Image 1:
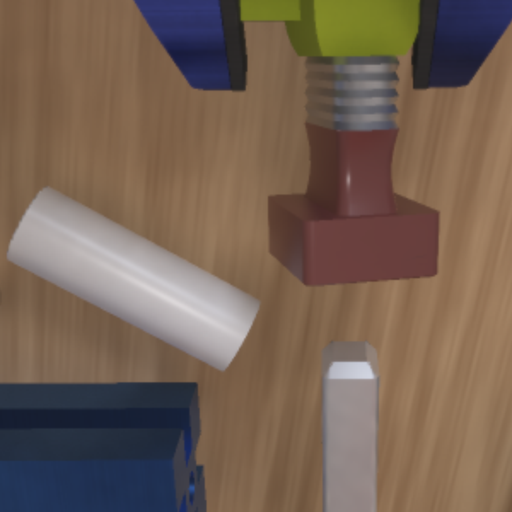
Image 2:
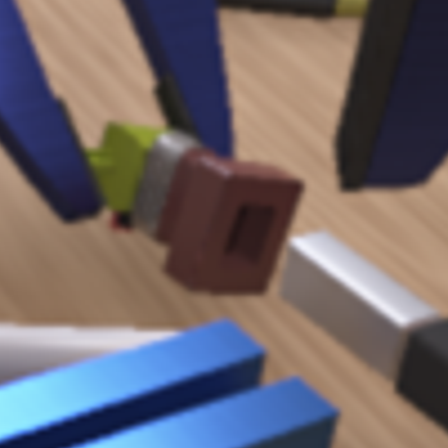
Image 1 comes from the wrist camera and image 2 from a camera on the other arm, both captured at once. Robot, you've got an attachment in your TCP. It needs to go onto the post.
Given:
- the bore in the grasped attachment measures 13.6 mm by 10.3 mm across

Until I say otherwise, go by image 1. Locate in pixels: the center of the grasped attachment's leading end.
(348, 263)
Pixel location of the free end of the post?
(349, 351)
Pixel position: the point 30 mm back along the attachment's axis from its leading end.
(349, 68)
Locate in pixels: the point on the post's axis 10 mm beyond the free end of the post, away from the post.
(350, 293)
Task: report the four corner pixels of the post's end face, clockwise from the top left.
(331, 340), (367, 339), (369, 363), (331, 363)
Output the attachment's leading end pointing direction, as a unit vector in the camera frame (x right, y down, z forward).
[0.01, 0.95, 0.31]
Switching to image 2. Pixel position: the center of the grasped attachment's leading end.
(248, 238)
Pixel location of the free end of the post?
(295, 259)
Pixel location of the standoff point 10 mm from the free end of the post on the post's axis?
(263, 235)
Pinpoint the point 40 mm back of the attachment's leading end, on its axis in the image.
(136, 167)
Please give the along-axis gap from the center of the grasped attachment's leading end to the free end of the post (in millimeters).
14.2 mm
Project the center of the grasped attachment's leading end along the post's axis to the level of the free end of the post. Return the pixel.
(292, 271)
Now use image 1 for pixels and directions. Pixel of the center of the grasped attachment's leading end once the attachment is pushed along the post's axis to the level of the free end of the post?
(348, 345)
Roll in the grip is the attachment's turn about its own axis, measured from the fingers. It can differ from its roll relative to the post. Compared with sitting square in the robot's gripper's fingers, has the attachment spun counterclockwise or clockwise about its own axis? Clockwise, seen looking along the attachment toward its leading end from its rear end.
counterclockwise
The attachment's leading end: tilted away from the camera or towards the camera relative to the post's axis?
towards
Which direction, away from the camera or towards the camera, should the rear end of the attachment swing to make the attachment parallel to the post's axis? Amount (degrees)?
towards, 5°
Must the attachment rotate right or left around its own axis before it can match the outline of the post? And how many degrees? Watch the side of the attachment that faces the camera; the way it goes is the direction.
left, 17°
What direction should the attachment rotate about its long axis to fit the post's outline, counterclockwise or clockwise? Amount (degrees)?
clockwise, 17°
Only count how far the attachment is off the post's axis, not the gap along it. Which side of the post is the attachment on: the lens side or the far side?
the far side
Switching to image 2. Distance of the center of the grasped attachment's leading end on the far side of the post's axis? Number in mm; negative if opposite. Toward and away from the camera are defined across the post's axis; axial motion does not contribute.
+1.5
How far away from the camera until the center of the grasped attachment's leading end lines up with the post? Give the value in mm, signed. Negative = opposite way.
-1.5
